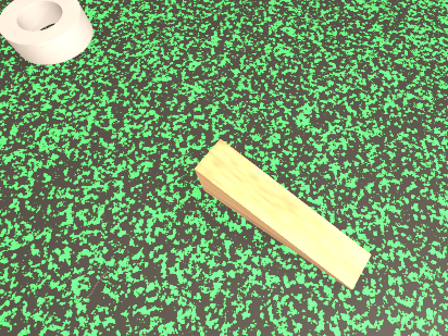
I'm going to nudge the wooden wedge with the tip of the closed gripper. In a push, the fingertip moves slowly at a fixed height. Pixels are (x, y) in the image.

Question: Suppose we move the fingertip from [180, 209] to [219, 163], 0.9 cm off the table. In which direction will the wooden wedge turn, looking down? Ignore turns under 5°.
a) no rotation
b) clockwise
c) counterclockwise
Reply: b
